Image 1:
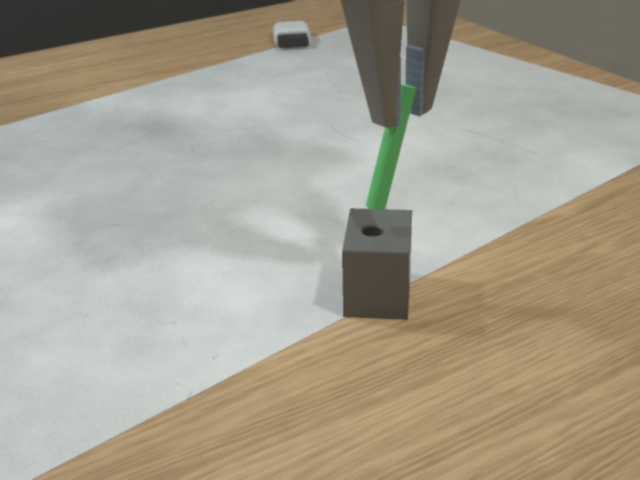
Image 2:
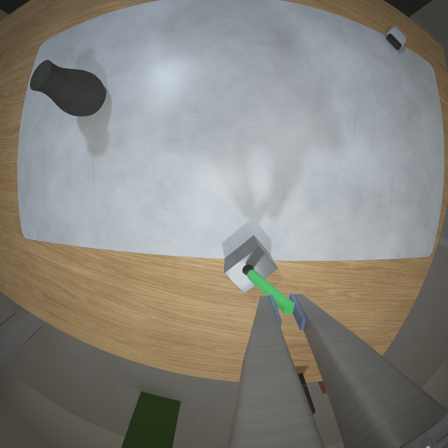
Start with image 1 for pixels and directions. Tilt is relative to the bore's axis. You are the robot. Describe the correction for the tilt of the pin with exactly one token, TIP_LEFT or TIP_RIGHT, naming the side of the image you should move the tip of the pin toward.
TIP_RIGHT

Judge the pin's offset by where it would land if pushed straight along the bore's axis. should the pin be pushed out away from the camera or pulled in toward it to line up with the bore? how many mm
pulled in toward the camera, 2 mm

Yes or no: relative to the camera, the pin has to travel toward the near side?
Yes

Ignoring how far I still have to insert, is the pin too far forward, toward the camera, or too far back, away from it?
It's too far back.

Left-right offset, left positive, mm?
-1 mm

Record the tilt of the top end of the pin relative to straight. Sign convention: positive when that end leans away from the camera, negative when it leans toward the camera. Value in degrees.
15.1°

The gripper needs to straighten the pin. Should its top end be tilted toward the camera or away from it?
toward
